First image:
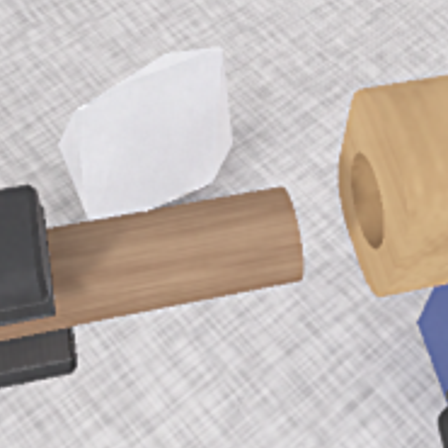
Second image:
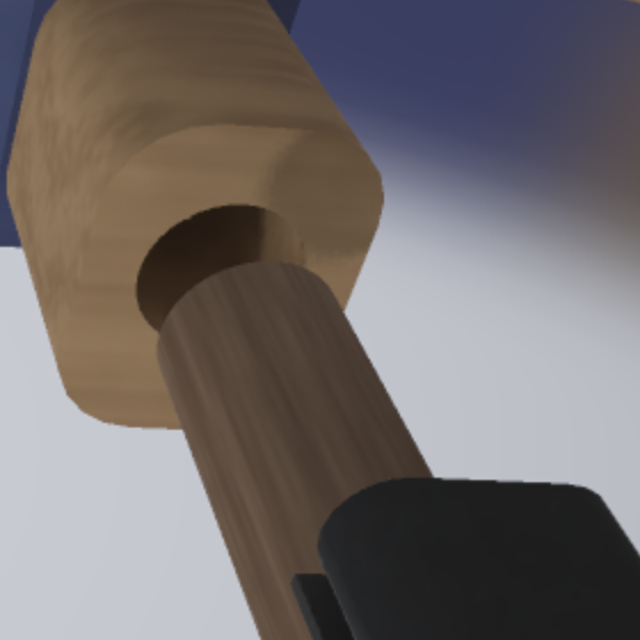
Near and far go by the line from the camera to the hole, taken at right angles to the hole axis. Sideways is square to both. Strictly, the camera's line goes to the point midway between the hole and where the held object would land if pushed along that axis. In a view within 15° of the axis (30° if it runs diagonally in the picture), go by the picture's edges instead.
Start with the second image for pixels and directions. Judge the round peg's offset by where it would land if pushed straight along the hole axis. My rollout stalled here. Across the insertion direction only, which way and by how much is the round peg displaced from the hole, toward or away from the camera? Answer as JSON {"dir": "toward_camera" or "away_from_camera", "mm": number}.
{"dir": "toward_camera", "mm": 4}

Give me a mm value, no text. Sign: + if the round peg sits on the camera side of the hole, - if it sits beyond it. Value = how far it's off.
4
